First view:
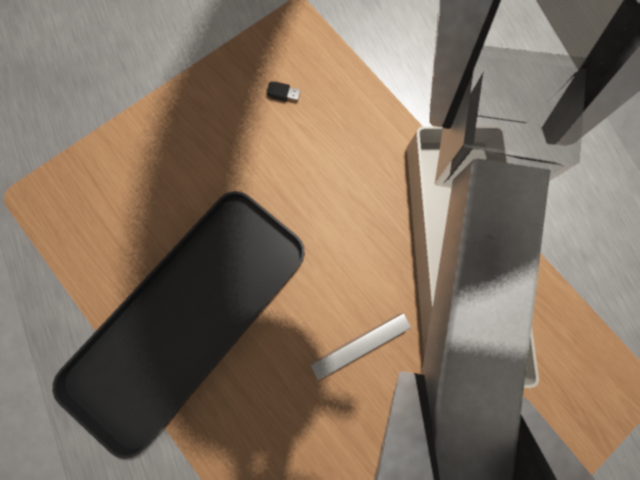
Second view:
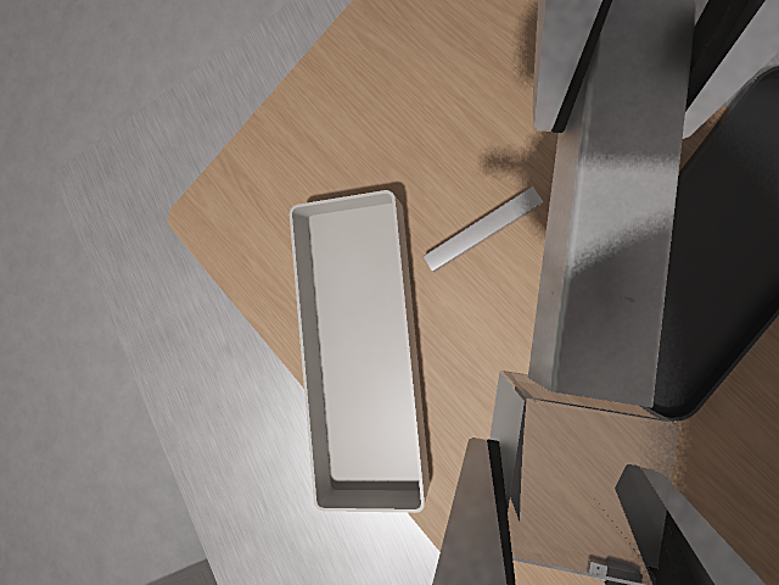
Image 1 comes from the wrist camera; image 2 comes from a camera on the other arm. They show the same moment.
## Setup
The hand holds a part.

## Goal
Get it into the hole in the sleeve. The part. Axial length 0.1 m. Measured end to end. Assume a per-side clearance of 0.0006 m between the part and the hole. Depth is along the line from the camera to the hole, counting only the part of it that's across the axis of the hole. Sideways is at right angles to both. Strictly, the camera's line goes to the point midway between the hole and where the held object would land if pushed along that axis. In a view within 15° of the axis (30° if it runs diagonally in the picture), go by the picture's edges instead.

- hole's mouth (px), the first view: (495, 176)
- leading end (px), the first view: (496, 176)
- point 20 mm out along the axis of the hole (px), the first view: (485, 262)
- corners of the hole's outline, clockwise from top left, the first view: (472, 154), (555, 167), (514, 194), (448, 183)
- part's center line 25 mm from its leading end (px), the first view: (480, 288)
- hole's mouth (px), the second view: (574, 392)
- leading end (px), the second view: (583, 390)
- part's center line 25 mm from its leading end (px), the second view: (600, 243)
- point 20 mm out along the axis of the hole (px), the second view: (592, 277)
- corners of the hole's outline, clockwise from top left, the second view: (516, 374), (603, 388), (648, 414), (539, 396)
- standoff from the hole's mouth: 0.1 cm
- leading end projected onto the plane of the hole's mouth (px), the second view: (582, 396)
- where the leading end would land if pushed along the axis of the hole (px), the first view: (496, 172)
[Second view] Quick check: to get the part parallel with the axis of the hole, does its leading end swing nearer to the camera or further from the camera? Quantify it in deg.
4 deg further
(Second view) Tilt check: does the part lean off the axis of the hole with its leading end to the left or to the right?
right
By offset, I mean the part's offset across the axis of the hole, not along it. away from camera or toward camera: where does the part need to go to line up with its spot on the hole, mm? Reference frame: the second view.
away from camera, 2 mm
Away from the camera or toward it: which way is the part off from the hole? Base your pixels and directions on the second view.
toward
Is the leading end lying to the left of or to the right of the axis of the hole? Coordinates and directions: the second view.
right
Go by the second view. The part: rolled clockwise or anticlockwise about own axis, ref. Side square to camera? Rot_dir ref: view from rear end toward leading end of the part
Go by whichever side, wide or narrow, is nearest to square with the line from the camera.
anticlockwise
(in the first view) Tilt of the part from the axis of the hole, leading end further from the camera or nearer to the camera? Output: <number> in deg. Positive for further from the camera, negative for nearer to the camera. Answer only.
-4
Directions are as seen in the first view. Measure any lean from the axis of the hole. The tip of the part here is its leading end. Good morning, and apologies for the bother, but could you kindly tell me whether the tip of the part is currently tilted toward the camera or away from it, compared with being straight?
Toward
